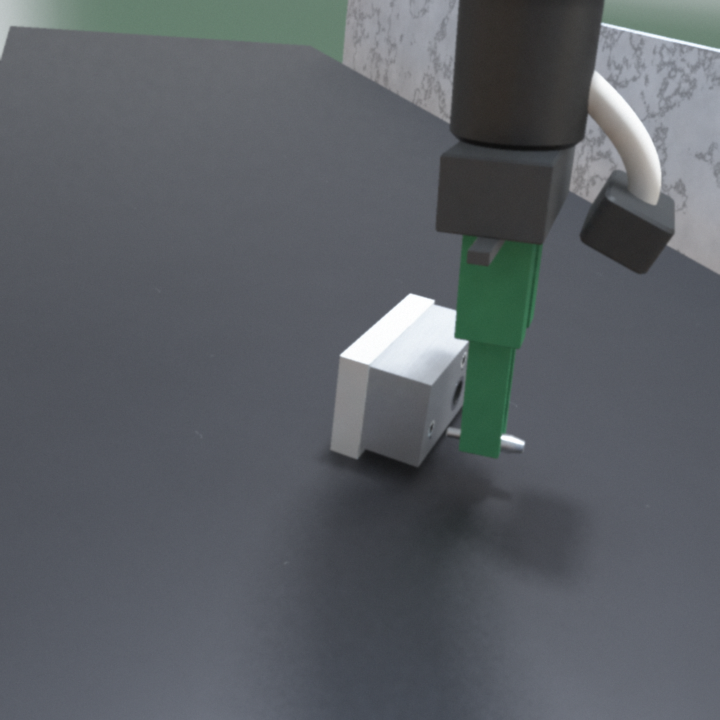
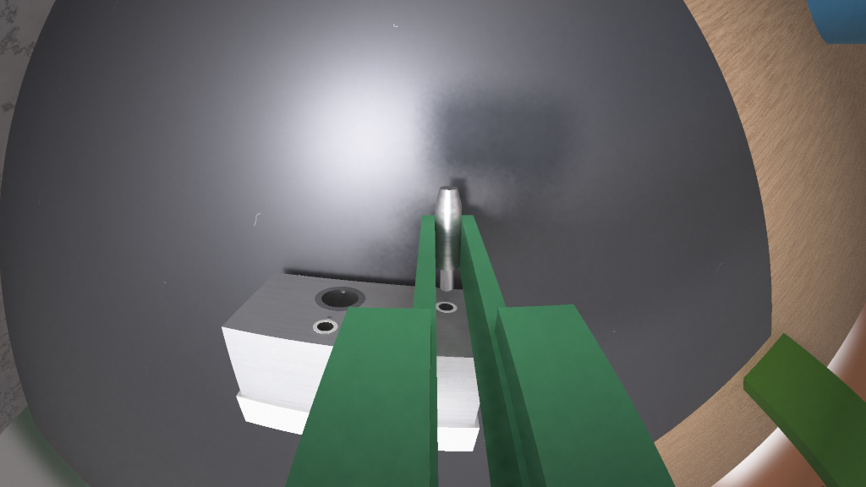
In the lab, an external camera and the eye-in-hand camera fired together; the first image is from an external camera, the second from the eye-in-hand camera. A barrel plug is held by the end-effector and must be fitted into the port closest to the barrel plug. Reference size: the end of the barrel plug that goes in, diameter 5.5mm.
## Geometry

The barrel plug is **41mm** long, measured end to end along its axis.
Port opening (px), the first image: (431, 428)
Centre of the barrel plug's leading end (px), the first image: (446, 431)
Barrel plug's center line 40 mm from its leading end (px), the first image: (521, 446)
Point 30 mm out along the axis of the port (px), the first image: (484, 445)
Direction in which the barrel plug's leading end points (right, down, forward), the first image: [-0.94, -0.17, 0.29]
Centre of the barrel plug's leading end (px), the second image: (446, 289)
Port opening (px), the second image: (445, 307)
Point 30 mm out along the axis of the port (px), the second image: (453, 238)
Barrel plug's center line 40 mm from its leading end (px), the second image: (448, 191)
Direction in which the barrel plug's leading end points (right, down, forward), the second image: [0.00, 0.92, 0.39]
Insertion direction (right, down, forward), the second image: [-0.09, 0.95, 0.31]
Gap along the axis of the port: 9 mm
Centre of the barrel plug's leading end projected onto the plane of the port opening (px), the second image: (444, 307)
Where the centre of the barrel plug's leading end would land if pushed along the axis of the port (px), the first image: (431, 426)
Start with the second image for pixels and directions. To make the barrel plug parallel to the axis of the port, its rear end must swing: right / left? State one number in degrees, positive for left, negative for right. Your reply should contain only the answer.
-4.4
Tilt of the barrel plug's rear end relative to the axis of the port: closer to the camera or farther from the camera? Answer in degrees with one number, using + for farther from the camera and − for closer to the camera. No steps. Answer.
-5.3
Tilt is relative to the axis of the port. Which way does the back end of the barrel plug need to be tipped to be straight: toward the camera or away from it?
The back end needs to be tipped away from the camera.
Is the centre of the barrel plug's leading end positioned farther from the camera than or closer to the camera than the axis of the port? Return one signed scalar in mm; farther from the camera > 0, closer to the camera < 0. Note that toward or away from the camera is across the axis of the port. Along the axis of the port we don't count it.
-1
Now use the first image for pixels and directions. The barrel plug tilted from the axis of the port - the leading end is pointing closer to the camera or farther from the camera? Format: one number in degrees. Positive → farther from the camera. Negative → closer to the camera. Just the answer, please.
-1.5
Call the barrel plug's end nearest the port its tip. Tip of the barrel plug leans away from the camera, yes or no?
No
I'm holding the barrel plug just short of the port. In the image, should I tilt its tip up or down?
Up
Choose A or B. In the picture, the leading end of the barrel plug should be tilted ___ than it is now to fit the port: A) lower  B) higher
B
